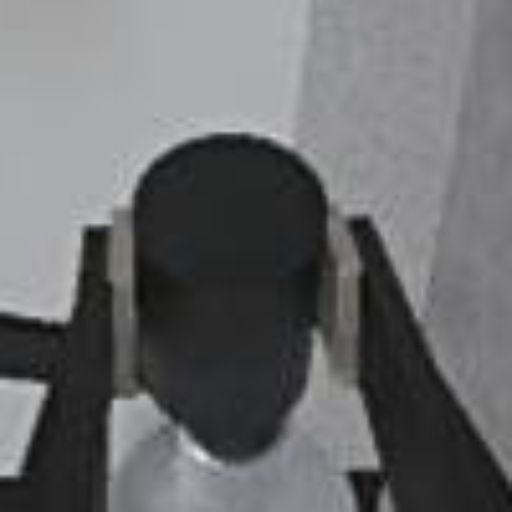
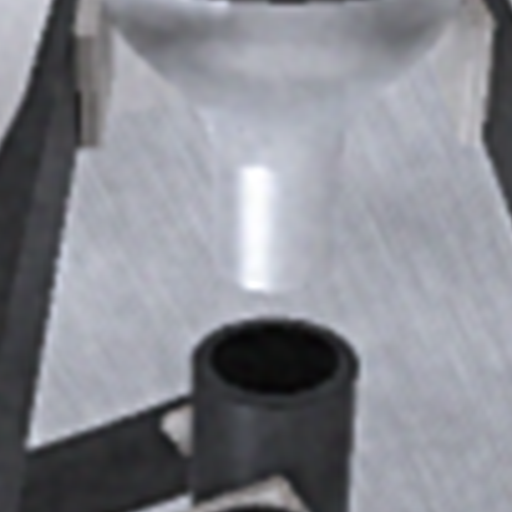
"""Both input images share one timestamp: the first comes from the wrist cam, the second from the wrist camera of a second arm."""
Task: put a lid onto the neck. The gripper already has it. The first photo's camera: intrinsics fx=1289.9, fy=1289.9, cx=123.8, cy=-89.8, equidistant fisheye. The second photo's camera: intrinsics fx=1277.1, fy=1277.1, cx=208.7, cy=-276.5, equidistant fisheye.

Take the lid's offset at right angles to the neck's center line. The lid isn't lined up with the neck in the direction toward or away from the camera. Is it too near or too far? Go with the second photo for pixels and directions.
Too near

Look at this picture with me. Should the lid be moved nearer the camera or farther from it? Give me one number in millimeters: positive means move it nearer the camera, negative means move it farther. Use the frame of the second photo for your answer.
-1.5 mm
